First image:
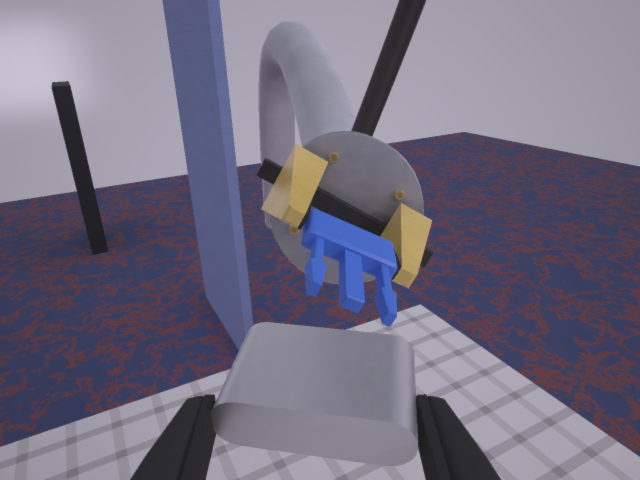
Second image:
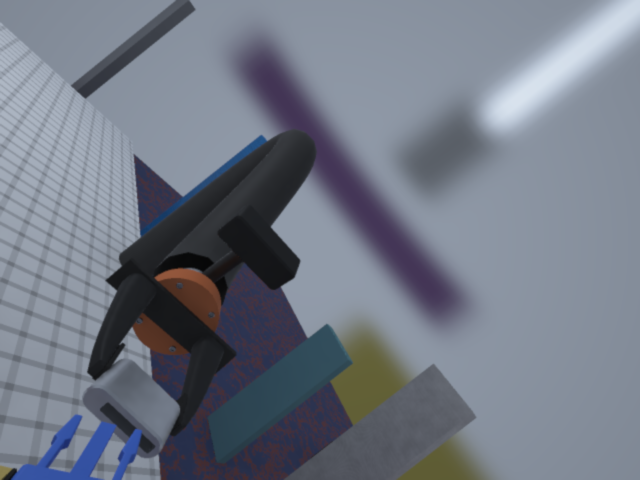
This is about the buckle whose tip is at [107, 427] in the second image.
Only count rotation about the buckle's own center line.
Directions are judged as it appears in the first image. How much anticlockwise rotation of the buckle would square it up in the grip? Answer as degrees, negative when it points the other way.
-3
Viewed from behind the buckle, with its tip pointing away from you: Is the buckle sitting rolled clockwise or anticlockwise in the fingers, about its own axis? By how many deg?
3 degrees clockwise
